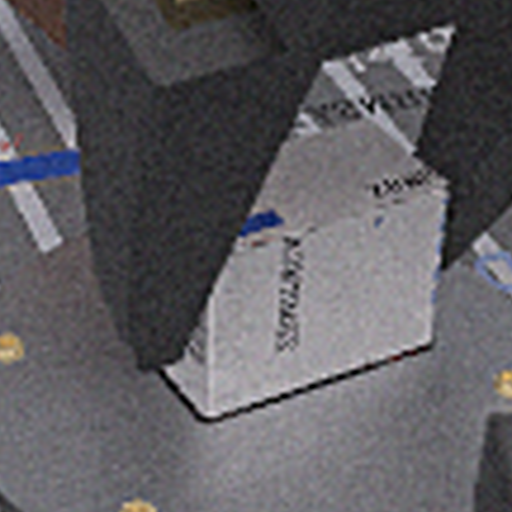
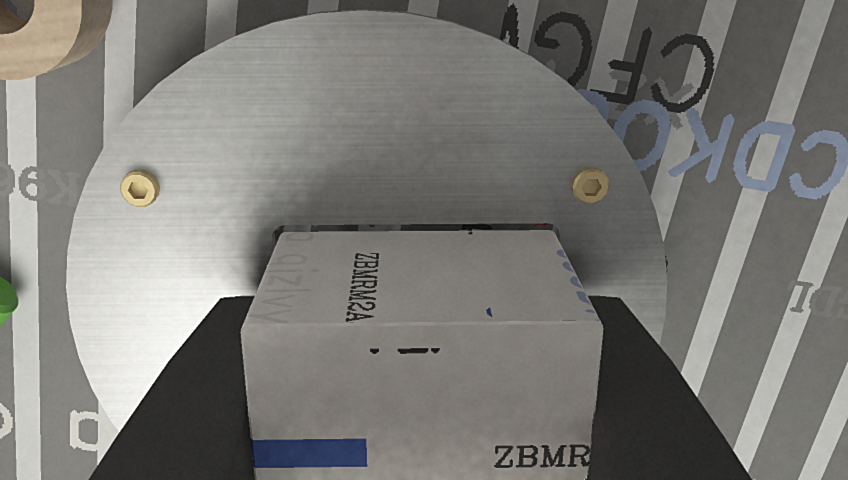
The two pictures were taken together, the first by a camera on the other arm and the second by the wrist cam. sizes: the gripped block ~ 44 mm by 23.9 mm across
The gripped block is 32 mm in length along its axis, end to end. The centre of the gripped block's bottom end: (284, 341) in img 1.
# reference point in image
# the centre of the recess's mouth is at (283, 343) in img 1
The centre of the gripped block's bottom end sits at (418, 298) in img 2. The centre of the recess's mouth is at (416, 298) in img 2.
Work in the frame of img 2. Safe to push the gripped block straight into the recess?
Yes. It's lined up and straight, so guide it straight in.
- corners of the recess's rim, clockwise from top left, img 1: (127, 339), (355, 267), (440, 346), (203, 427)
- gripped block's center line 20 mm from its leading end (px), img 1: (291, 244)
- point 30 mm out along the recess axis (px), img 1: (293, 194)
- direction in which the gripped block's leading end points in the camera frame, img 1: [0.00, 0.81, 0.59]
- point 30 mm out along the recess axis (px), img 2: (420, 398)
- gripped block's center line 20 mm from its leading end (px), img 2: (420, 360)
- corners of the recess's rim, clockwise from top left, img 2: (270, 225), (560, 223), (550, 364), (281, 368)
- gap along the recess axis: 0.2 mm
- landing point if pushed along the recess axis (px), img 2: (417, 297)
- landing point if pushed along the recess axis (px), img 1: (284, 342)
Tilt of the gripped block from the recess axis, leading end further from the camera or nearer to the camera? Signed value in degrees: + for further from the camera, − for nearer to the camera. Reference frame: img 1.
0
